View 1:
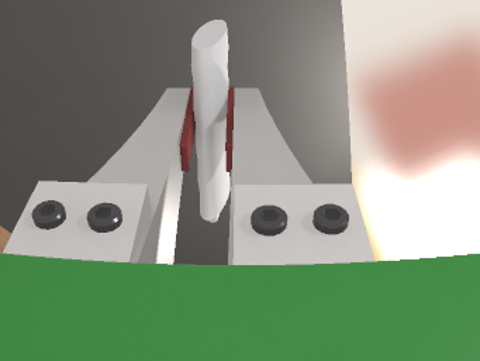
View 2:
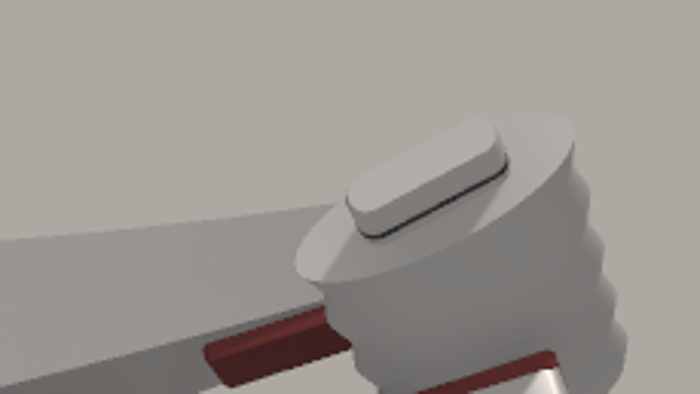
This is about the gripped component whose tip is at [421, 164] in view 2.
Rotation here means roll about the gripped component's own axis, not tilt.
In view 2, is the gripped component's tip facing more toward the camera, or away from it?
toward
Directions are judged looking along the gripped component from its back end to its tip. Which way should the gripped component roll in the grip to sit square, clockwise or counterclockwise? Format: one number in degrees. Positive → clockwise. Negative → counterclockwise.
-10
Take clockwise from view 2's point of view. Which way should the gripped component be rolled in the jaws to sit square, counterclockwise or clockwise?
clockwise
